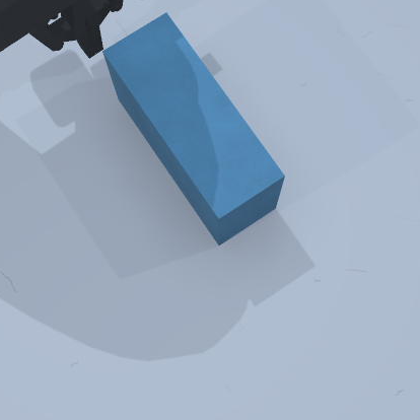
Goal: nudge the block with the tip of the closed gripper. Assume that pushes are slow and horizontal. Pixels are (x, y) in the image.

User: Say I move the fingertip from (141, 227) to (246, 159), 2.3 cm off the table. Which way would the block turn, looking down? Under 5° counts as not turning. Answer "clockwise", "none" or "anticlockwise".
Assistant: anticlockwise
